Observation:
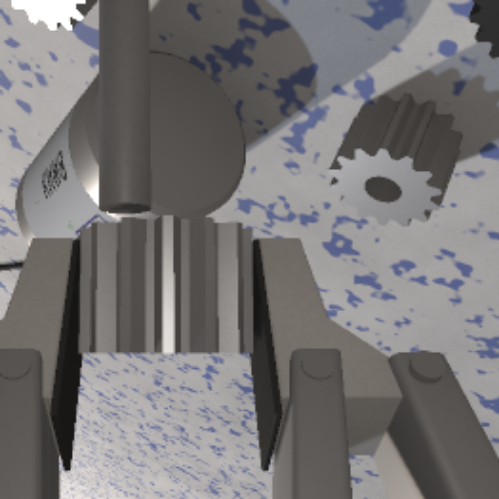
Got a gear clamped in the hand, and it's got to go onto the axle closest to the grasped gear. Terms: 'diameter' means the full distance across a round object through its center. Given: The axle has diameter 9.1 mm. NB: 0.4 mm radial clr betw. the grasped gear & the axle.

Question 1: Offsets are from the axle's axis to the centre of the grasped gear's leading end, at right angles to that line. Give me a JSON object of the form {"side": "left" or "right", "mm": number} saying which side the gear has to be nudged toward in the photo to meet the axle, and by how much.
{"side": "left", "mm": 7}
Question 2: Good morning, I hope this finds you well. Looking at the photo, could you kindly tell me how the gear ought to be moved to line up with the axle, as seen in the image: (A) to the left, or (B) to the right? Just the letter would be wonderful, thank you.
A
